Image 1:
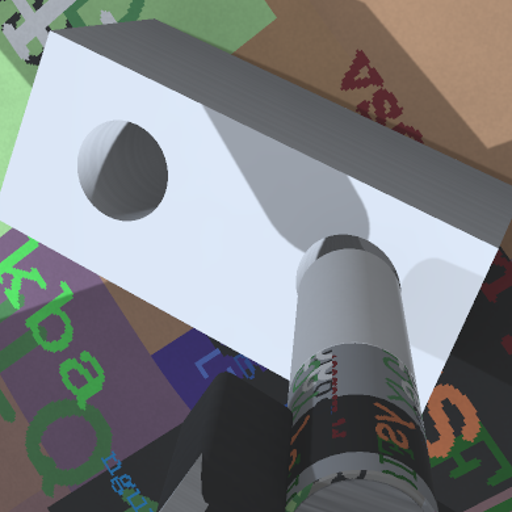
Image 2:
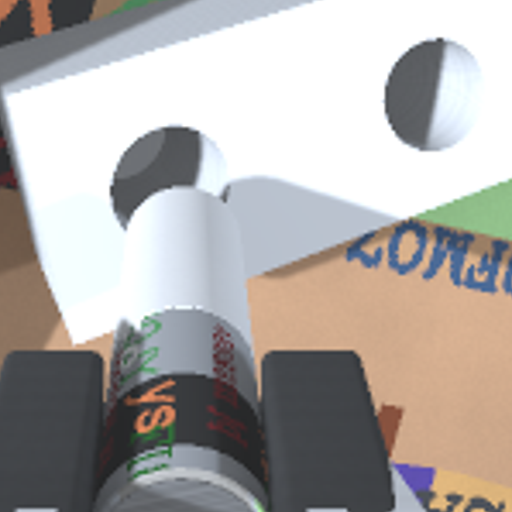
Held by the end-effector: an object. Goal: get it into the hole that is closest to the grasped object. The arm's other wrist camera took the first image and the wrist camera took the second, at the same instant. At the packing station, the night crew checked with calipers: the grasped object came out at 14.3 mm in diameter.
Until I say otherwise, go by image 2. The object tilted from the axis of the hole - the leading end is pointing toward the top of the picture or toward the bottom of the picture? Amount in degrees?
7.5° up
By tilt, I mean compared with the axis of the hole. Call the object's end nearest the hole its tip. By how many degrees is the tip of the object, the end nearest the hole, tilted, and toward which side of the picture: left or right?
16.4° to the right
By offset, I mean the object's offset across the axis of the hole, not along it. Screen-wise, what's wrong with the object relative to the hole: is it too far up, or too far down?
It's too far down on the screen.
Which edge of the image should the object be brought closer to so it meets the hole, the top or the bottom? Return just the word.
top
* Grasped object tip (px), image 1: [349, 296]
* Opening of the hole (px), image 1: [347, 287]
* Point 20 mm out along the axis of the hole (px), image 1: [302, 340]
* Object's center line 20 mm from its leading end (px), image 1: [352, 368]
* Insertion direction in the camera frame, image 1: [0.30, -0.13, 0.95]
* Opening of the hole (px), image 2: [171, 187]
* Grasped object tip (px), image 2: [183, 239]
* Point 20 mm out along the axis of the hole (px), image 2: [218, 237]
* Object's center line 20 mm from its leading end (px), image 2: [182, 330]
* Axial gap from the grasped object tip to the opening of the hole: 0.009 m
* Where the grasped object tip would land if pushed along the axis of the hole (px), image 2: [163, 215]
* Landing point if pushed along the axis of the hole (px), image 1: [367, 274]
